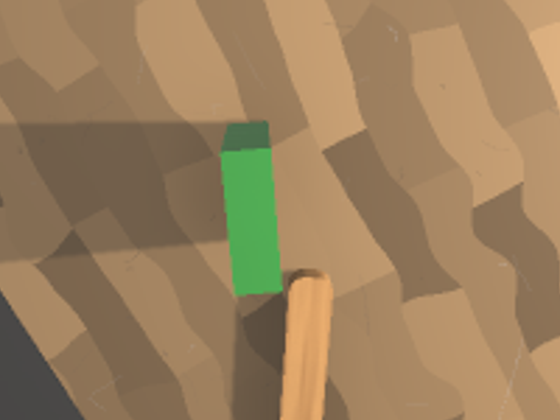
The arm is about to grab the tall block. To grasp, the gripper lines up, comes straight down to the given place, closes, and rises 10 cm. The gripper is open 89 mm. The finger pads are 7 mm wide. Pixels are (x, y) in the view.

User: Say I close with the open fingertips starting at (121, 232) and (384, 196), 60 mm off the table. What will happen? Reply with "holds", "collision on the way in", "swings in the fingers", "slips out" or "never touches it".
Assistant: holds
